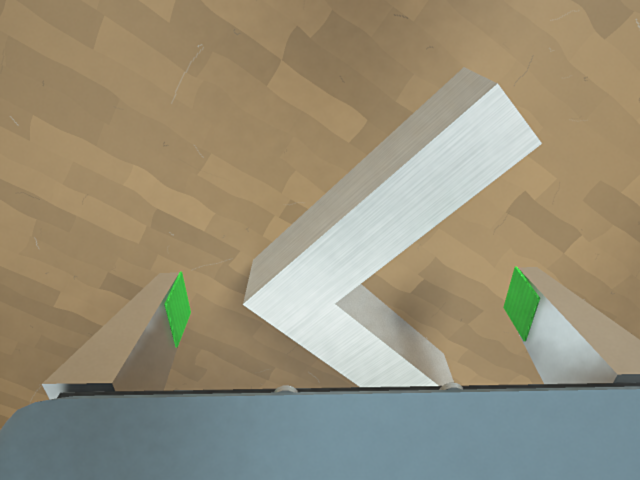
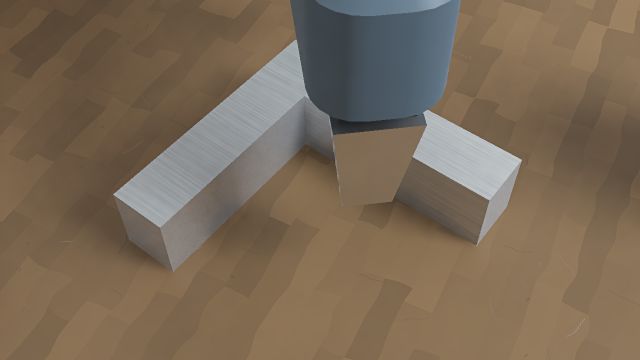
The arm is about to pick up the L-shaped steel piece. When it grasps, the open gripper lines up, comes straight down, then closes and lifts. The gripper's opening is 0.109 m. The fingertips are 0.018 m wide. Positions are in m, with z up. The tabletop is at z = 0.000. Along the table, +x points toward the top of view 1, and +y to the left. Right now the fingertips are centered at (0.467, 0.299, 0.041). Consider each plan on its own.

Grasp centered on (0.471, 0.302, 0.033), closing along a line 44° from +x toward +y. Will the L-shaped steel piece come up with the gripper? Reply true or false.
false

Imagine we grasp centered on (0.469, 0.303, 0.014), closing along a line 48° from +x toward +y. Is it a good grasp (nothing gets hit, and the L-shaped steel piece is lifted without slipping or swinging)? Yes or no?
Yes
